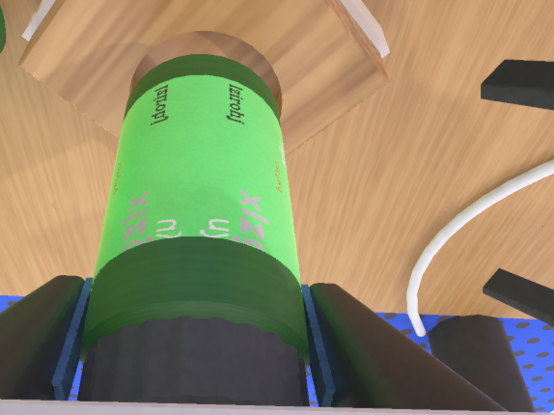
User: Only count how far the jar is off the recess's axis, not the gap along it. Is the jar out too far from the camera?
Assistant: No

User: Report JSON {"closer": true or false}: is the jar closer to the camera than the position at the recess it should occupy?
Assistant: {"closer": true}

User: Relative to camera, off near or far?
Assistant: Near

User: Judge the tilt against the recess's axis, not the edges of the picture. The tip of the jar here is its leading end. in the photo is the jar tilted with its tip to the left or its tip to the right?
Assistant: left

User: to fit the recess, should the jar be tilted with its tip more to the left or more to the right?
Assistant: right

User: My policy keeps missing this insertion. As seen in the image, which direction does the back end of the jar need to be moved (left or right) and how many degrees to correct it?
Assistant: Left, 1.6 degrees
